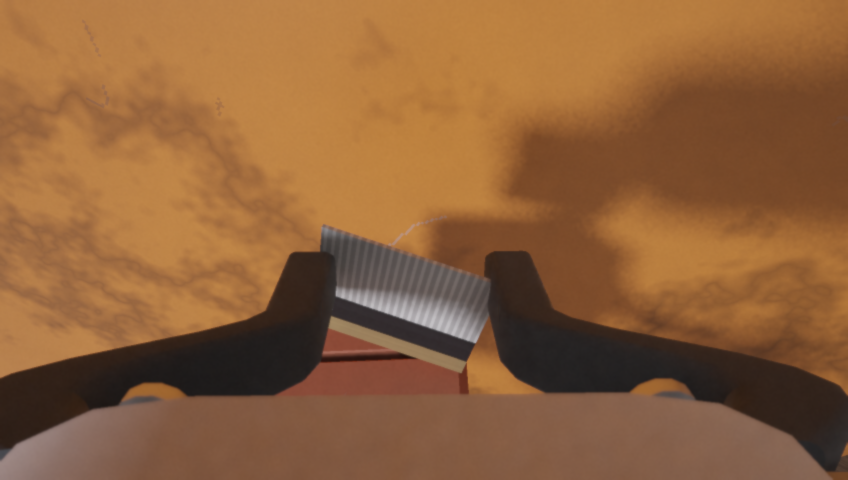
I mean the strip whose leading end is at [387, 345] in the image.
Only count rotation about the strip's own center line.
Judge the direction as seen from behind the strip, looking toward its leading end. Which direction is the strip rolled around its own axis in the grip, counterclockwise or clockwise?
Clockwise
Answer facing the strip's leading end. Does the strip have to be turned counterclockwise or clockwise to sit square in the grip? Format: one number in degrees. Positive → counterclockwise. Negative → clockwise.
-16
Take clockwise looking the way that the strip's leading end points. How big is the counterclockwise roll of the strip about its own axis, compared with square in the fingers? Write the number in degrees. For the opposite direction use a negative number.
-16
